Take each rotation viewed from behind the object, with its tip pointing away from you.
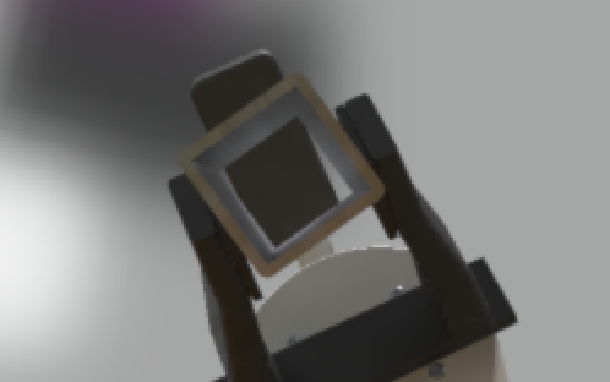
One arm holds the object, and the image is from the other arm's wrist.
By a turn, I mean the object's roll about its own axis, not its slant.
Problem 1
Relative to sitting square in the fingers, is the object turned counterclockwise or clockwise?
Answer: clockwise
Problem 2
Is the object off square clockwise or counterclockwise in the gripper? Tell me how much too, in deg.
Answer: 11.5 deg clockwise
